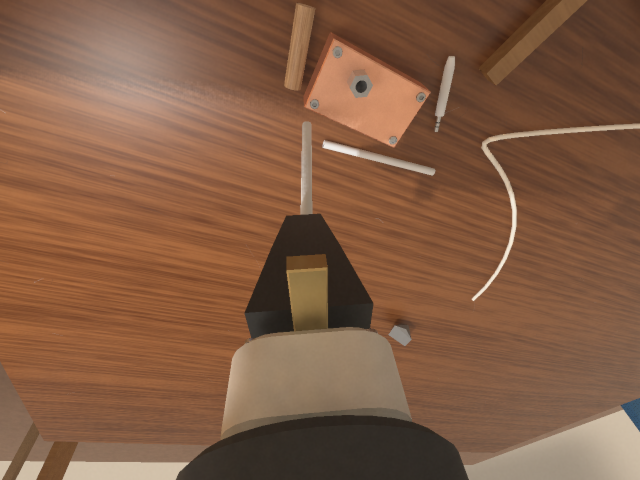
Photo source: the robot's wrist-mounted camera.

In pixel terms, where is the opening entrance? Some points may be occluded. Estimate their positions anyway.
[361, 86]

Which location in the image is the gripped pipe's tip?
[306, 125]

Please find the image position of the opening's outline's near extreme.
[360, 80]

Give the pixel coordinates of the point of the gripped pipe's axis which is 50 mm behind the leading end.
[306, 176]

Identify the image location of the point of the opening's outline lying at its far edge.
[362, 92]

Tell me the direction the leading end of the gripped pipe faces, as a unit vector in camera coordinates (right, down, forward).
[-0.02, -0.83, 0.56]

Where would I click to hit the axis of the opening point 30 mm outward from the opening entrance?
[370, 103]

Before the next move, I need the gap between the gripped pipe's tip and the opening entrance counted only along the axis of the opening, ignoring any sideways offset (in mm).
2.1 mm

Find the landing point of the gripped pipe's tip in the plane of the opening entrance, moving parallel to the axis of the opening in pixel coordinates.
[306, 124]

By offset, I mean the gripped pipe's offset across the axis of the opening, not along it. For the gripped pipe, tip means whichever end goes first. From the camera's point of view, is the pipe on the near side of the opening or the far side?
The far side.

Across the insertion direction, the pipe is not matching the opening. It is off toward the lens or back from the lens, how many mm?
Back from the lens, 11.4 mm.

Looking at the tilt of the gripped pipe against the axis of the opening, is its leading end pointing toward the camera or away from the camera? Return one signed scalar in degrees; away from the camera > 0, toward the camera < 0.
-11
